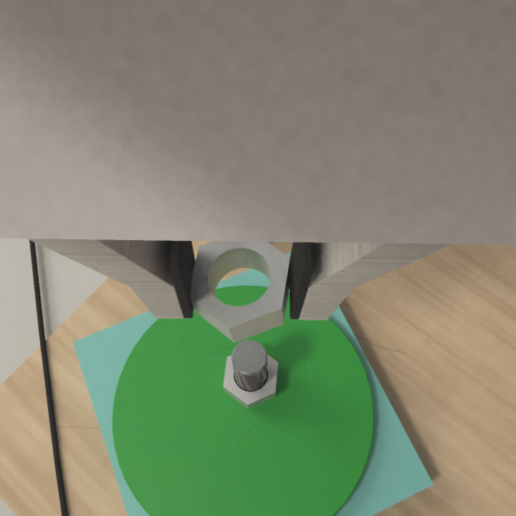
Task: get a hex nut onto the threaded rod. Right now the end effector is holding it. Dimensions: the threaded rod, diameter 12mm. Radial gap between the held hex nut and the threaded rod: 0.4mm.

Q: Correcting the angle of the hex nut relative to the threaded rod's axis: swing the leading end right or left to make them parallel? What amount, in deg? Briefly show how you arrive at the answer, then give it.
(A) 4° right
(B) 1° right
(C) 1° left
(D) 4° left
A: Leading end at x=244, y=294
10 mm back along its center line: x=239, y=276
If it were straight, that would be at x=242, y=277
The difference has a component of 3.4 px left
At about 4.93 px/mm, that's 3.4 / 4.93 = 0.7 mm
Its top leans asin(0.7 / 10) = 4° that way, so its leading end points right
So: D
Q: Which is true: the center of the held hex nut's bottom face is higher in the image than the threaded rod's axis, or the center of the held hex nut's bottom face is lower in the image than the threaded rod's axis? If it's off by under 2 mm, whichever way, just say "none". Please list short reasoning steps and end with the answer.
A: Leading end at x=244, y=294, threaded rod at x=249, y=356
Gap along the axis ≈ 65.4 mm
Pushed straight on, it lands at x=249, y=364
Its miss has a component of 8.0 px down in the image
Scale that way ≈ 3.03 px/mm
Offset = 8.0 / 3.03 = 2.6 mm
So: Lower
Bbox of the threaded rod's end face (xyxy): [231, 339, 267, 374]
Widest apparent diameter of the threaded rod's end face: 35 px
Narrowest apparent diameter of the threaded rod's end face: 34 px
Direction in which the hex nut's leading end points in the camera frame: [0.08, 0.42, 0.90]
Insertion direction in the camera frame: [0.01, 0.41, 0.91]
